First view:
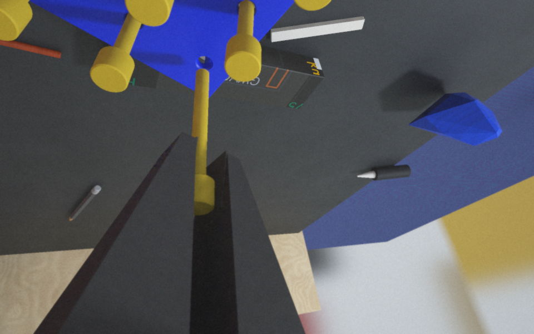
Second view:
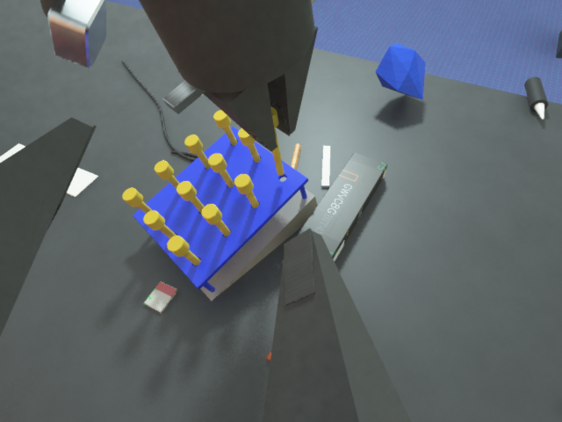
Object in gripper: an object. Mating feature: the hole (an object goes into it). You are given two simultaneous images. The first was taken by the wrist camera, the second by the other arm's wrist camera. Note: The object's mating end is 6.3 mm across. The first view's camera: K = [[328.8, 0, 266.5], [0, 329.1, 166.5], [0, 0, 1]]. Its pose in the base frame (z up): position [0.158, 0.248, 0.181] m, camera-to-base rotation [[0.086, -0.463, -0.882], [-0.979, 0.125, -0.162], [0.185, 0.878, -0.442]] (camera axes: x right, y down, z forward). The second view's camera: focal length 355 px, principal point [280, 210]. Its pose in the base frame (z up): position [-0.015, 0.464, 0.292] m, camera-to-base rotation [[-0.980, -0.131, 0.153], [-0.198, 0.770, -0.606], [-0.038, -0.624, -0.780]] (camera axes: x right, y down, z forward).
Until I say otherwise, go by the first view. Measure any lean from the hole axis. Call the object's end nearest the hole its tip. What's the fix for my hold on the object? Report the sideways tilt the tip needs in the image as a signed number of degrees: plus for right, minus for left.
5°
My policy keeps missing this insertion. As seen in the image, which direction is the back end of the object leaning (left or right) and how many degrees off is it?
Right, 5 degrees
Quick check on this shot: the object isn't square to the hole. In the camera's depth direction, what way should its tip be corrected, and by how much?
Away from the camera, 3°
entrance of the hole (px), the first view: [204, 63]
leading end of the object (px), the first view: [202, 73]
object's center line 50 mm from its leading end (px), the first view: [198, 162]
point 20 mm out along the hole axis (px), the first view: [199, 91]
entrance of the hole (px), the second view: [282, 177]
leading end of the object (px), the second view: [280, 172]
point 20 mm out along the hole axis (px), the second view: [277, 164]
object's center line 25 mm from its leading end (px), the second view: [276, 153]
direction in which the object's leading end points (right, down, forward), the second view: [0.13, 0.53, 0.84]
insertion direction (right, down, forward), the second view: [0.21, 0.47, 0.86]
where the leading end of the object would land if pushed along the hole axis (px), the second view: [282, 177]
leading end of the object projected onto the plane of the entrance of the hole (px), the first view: [204, 63]
